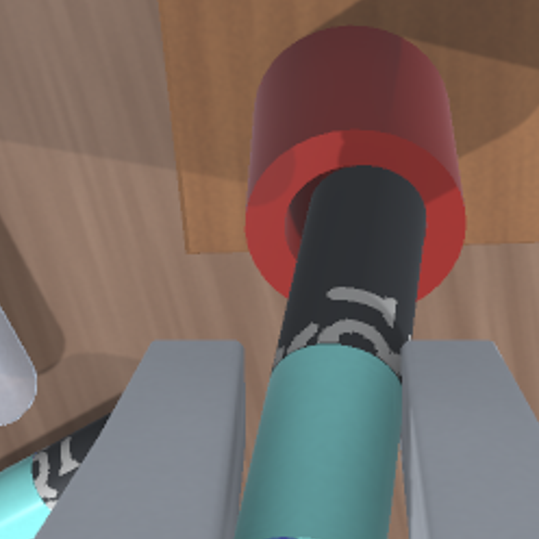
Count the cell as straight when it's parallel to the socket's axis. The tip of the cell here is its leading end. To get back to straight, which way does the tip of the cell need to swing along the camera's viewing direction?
Away from the camera
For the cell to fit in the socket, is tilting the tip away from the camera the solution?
Yes
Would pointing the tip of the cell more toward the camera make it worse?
Yes
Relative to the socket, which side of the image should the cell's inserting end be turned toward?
Left
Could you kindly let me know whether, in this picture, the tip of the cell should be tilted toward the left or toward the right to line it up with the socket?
The tip should be tilted toward the left.
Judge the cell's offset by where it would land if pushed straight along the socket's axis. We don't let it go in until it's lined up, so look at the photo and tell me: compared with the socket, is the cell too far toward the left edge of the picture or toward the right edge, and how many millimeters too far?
Toward the right edge, 1.2 mm
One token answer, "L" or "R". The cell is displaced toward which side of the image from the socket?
R
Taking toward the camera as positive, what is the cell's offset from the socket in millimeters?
5.2 mm
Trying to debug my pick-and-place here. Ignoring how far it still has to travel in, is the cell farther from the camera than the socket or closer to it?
Closer
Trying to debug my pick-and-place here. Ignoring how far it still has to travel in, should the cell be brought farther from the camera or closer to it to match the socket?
Farther
